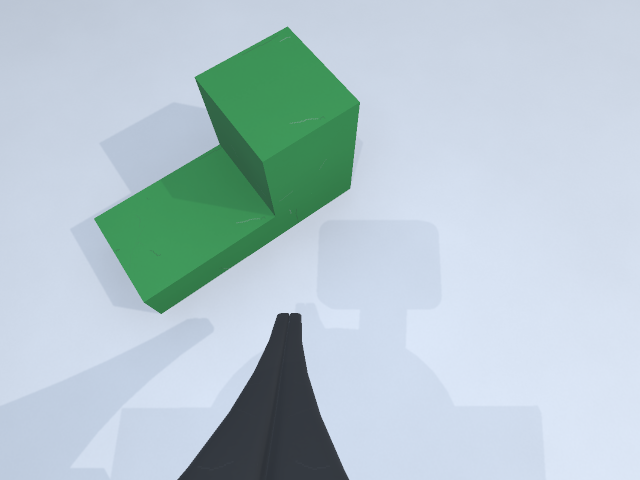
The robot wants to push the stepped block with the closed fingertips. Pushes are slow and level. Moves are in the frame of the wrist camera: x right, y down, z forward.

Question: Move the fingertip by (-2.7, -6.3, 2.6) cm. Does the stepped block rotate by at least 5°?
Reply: No
